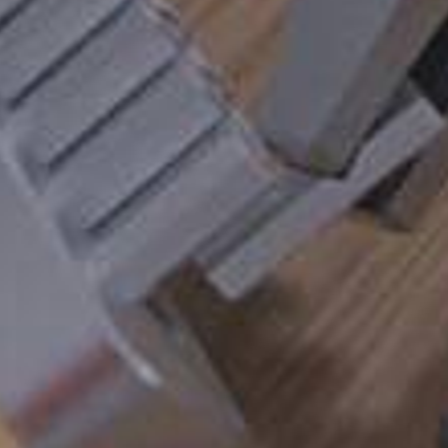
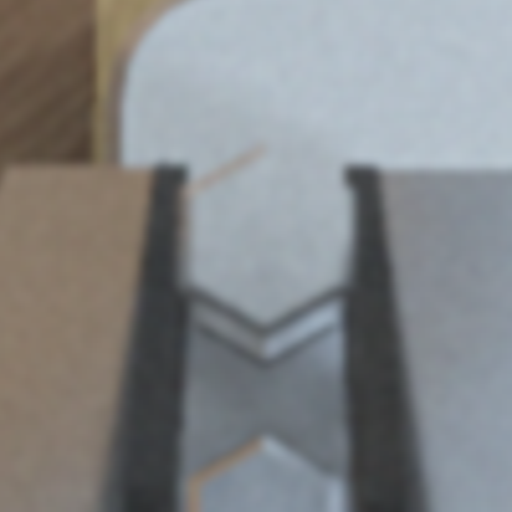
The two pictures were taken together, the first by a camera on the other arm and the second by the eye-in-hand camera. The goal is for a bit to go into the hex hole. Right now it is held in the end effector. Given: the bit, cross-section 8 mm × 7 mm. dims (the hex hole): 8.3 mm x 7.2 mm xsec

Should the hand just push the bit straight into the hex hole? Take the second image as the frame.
Yes. It's lined up and straight, so slide it straight in.
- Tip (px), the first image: [212, 278]
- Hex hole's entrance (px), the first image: [163, 318]
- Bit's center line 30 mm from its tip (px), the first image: [425, 101]
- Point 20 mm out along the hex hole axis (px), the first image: [302, 202]
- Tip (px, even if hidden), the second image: [265, 281]
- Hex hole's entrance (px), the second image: [265, 290]
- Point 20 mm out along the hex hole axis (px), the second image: [265, 267]
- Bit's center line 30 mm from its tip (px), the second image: [265, 239]
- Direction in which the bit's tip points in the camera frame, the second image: [0.02, 0.17, 0.98]
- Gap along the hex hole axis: 7.1 mm
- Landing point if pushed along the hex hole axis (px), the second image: [265, 288]
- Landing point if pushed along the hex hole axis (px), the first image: [163, 318]
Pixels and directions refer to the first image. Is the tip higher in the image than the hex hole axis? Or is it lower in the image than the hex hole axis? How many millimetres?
Lower, 0.1 mm
